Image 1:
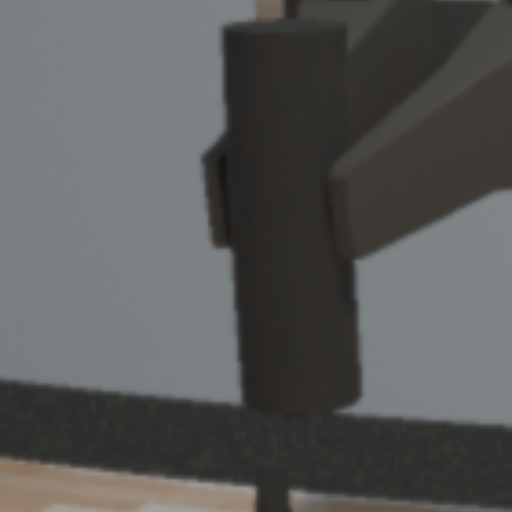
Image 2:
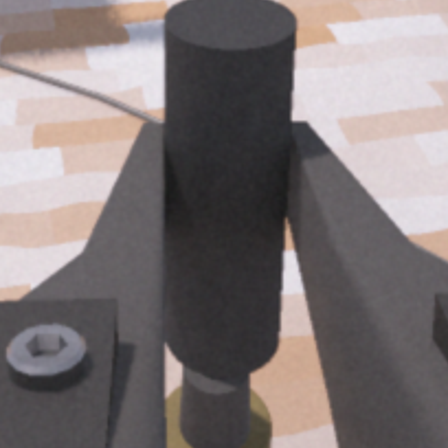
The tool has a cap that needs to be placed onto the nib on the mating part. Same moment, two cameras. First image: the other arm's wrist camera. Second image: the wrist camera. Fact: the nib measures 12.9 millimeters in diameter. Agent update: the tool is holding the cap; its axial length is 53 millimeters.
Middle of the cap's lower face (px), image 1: [302, 398]
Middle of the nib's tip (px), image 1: [272, 466]
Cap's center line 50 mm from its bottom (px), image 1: [284, 49]
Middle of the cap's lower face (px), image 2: [222, 335]
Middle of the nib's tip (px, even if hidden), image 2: [217, 321]
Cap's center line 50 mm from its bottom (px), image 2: [229, 41]
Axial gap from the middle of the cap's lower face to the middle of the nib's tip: 8 mm
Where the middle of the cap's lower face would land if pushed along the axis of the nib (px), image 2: [221, 370]
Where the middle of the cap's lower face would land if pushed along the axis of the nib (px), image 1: [302, 455]
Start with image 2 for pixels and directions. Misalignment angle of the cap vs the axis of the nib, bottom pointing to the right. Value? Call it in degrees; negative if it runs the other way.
0
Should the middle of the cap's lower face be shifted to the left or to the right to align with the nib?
Left
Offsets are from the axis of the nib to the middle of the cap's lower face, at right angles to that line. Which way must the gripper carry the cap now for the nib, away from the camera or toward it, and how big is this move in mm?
Away from the camera, 9 mm.
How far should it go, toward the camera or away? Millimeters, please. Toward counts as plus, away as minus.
-9 mm
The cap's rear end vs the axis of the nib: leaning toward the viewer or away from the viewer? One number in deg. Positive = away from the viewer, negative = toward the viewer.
+8
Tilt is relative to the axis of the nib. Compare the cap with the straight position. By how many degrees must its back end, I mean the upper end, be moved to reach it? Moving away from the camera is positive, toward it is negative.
-8°
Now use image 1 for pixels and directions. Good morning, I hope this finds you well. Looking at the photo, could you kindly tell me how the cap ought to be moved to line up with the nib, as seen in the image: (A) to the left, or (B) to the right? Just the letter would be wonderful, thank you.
A
